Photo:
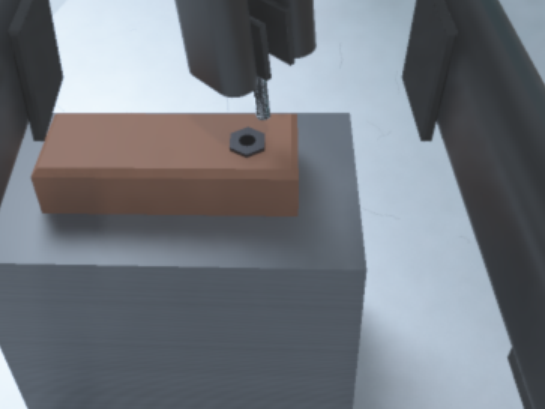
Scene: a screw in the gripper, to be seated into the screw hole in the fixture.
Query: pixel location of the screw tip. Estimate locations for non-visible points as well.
x=263, y=116
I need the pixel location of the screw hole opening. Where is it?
x=247, y=140
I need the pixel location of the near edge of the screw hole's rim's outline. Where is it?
x=247, y=146
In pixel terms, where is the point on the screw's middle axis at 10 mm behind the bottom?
x=259, y=87
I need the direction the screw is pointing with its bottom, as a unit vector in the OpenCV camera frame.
[0.12, 0.79, 0.59]
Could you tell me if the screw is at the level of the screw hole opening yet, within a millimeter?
no
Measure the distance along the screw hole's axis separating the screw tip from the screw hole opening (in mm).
7.3 mm
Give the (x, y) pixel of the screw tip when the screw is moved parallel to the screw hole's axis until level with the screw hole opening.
x=264, y=136
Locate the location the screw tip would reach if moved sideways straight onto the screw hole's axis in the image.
x=246, y=120
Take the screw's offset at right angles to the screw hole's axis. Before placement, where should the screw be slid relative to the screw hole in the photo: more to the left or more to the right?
It should be slid more to the left.
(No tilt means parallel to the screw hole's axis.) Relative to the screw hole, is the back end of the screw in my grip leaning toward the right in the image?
No
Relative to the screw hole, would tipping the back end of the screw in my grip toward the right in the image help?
Yes
